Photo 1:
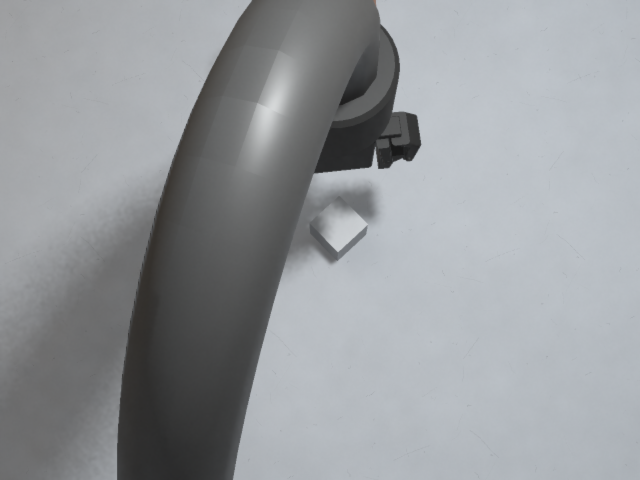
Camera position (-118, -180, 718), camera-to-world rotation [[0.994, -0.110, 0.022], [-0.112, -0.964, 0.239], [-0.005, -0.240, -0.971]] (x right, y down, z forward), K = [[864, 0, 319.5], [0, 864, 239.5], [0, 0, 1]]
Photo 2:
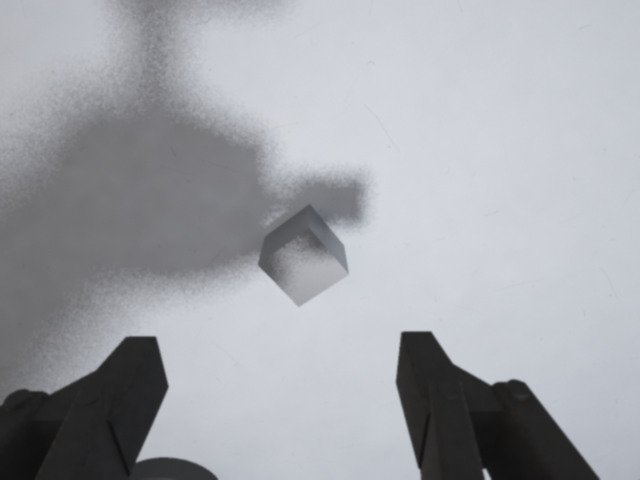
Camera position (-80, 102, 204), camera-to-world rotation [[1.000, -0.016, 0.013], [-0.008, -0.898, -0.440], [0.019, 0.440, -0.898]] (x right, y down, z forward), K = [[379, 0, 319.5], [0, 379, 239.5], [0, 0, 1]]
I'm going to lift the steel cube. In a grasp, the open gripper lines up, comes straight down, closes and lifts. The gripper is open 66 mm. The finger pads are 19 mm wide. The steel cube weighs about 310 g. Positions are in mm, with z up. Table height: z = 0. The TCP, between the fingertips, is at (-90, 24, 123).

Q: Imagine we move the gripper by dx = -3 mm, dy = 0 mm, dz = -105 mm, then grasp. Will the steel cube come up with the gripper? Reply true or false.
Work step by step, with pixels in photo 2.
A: Open fingertips: (227, 217) and (352, 215)
Their height above the table: 19 mm
Way in: clear.
The fingers overlap it by 15 mm from their tips.
They meet a corner or a slope.
That's too steep for friction to hold.
Answer: false

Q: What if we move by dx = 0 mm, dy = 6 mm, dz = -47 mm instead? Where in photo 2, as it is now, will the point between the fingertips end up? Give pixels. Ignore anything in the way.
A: (289, 259)

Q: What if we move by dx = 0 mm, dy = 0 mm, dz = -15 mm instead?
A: (284, 326)

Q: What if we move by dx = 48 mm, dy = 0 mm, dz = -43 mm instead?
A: (413, 277)

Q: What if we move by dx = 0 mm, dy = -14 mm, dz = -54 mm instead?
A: (292, 293)
